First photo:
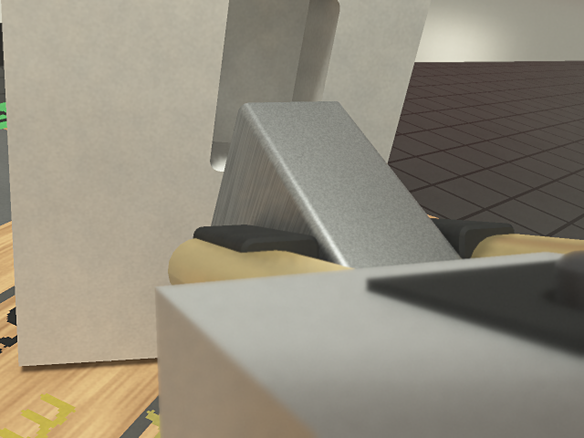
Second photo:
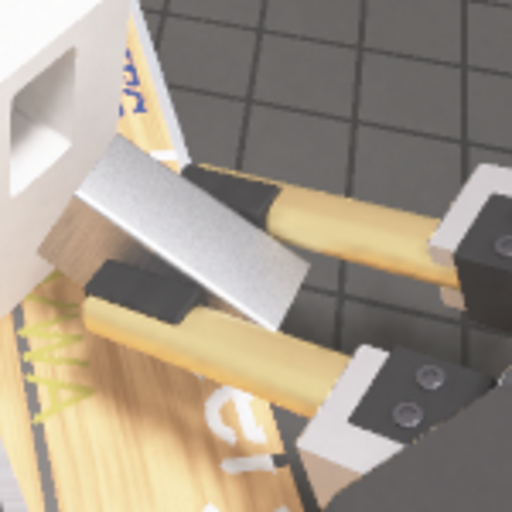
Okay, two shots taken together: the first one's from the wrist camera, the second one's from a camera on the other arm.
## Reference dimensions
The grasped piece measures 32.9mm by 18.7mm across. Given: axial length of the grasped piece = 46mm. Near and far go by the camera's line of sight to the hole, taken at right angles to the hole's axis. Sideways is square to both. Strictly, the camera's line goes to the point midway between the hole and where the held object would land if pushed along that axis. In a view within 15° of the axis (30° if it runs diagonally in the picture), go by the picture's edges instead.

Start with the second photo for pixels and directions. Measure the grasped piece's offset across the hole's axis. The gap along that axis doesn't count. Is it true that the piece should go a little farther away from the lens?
No
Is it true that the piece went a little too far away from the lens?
Yes
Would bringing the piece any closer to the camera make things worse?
No
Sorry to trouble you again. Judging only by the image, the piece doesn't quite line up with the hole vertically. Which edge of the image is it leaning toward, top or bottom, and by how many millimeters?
Bottom, 8.2 mm
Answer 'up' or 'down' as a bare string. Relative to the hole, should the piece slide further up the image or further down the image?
up
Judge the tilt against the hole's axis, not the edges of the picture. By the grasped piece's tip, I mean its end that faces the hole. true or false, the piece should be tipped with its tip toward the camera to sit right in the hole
false
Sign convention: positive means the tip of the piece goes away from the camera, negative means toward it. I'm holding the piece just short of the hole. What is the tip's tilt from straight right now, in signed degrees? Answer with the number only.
-21
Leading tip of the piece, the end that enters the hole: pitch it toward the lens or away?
Away
